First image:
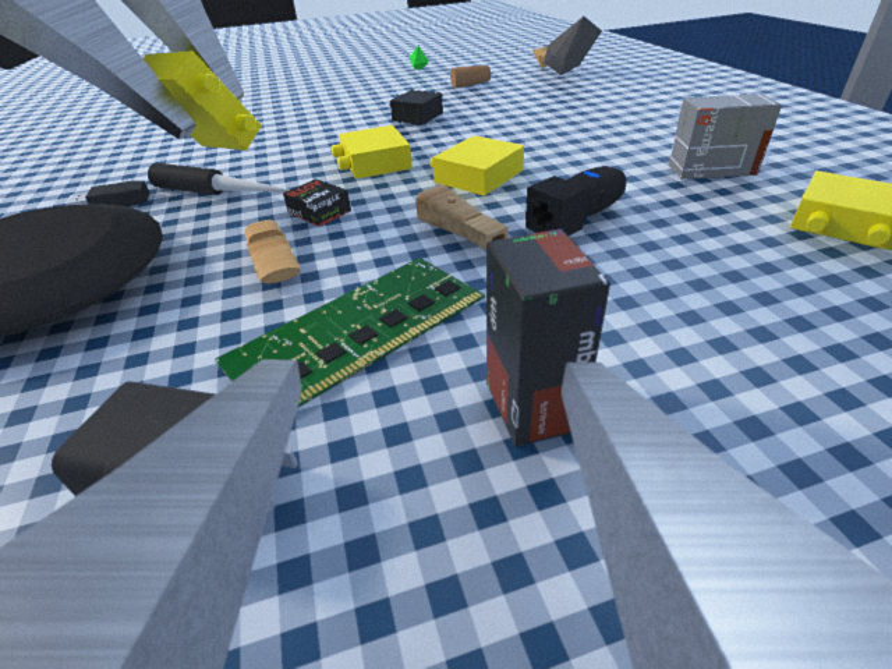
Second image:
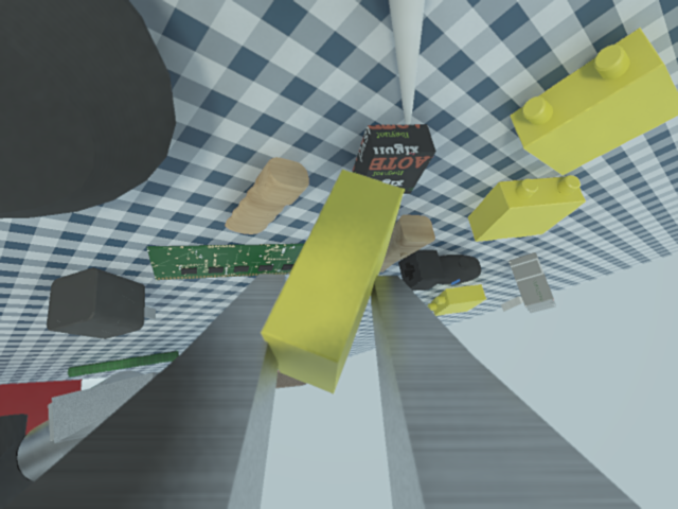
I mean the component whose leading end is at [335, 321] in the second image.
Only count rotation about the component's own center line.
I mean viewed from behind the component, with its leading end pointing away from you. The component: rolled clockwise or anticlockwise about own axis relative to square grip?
clockwise

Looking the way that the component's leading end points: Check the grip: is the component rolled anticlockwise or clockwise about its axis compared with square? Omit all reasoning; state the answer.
clockwise

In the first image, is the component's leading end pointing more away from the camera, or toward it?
toward

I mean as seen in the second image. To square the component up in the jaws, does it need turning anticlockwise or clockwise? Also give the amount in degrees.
anticlockwise, 21 deg

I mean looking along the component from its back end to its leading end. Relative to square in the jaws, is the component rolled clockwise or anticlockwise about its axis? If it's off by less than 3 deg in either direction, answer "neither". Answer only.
clockwise
